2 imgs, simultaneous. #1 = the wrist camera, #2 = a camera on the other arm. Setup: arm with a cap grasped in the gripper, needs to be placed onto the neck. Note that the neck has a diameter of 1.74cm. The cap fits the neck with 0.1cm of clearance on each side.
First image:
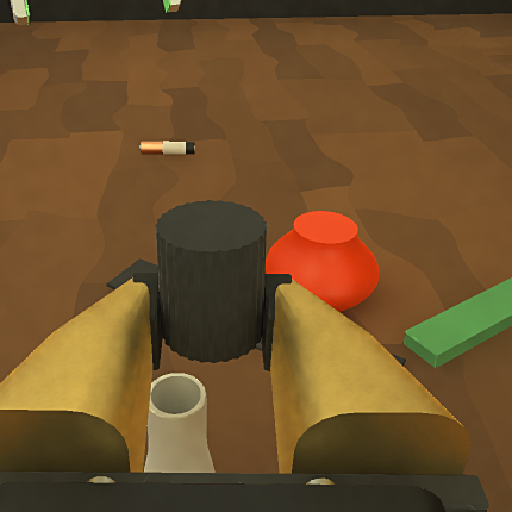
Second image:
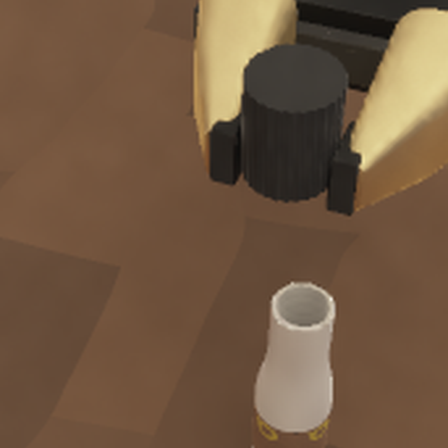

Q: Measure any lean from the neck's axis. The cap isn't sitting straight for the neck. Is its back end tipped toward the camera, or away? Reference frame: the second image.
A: Toward
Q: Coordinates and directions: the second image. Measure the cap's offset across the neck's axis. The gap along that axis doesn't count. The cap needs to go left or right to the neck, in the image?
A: Right
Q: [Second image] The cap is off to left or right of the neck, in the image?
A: Left
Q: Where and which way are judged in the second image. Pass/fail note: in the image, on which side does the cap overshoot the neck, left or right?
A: Left
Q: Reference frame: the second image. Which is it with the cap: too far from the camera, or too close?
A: Too far from the camera, 15 mm.
